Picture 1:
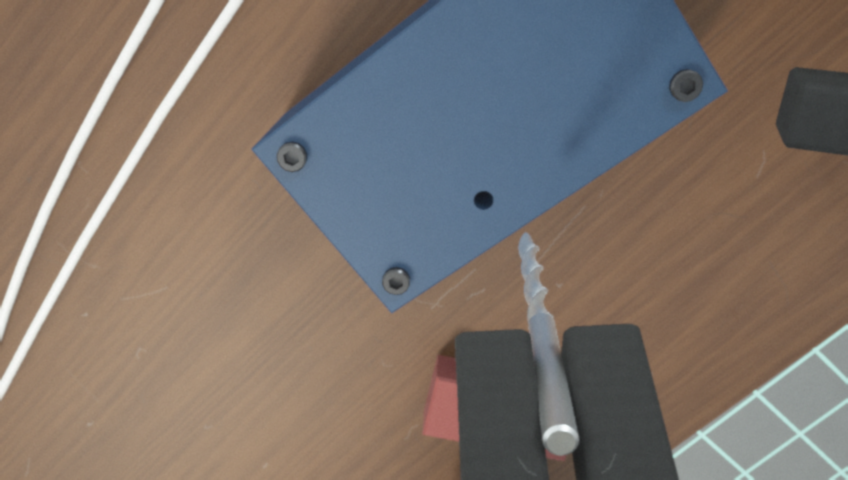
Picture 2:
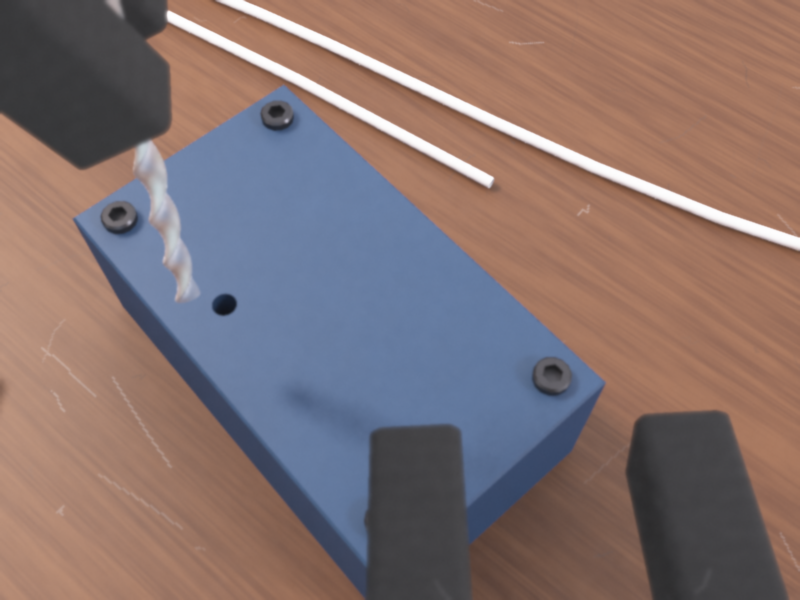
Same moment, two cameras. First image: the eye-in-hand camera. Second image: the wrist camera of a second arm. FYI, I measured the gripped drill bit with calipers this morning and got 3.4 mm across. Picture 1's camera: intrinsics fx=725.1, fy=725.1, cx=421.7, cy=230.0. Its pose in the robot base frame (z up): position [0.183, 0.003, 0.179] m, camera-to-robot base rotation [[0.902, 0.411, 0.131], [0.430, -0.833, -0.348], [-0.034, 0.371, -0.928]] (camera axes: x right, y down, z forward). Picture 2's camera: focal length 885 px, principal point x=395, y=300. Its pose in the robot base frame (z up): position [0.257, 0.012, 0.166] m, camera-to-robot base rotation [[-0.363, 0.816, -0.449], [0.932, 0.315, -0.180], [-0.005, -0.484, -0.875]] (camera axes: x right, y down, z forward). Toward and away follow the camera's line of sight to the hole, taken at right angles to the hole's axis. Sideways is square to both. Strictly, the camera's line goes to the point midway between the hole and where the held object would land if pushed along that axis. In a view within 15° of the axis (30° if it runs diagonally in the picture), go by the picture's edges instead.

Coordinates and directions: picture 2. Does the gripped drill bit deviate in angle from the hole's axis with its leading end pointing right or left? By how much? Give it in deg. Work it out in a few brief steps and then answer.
Leading end at x=187, y=296
20 mm back along its center line: x=158, y=199
If it were straight, that would be at x=149, y=207
The difference has a component of 11.2 px right
At about 9.35 px/mm, that's 11.2 / 9.35 = 1.2 mm
Its rear end leans asin(1.2 / 20) = 3° that way, so its leading end points left
Final answer: Left, 3 degrees

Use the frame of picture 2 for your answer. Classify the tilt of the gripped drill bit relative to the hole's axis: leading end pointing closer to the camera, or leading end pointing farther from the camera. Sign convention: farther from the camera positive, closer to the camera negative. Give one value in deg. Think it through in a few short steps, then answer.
If it were straight, the gripped drill bit would be seen about 32° from end-on
It's seen about 34° from end-on
Its rear end leans 34 - 32 = 2° farther from the camera, so its leading end points closer to the camera
Final answer: -2

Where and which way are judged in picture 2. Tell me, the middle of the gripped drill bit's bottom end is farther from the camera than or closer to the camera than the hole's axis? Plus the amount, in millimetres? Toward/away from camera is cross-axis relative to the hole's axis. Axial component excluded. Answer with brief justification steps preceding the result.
Picture 2: leading end at x=187, y=296, hole at x=224, y=304
Picture 1: leading end at x=527, y=241, hole at x=483, y=200
Let g be the gap along the axis, d the offset away from picture 2's camera, and s the offset to the right in picture 2
s ≈ -4.2 mm
In picture 2 it looks 2.5 mm out along the axis: 0.51 g + 0.86 d + 0.03 s = 2.5
In picture 1 it looks 6.4 mm across the axis (right is positive): -0.98 d - 0.19 s = 6.4
Solving: g = 14.8 mm, d = -5.7 mm
Final answer: Closer, 5.7 mm

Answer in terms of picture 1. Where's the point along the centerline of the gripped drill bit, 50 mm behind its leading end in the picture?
x=555, y=409

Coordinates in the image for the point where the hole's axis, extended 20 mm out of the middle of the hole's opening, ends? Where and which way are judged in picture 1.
x=489, y=242

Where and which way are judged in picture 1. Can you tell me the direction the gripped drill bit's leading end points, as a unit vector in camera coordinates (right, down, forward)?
[0.08, -0.33, 0.94]

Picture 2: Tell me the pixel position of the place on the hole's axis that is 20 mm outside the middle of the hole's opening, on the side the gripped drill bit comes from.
x=197, y=229

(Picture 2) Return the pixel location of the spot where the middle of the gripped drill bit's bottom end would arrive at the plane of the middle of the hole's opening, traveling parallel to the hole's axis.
x=209, y=346

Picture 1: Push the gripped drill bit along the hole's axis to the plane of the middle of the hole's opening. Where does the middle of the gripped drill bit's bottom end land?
x=519, y=211

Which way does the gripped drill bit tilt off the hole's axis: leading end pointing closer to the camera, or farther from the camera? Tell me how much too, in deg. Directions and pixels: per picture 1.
Farther, 3 degrees

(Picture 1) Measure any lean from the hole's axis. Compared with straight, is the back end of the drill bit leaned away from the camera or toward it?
Toward the camera

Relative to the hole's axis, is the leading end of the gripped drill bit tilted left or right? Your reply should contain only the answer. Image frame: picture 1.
Right

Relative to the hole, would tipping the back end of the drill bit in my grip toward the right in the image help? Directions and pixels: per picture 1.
Yes
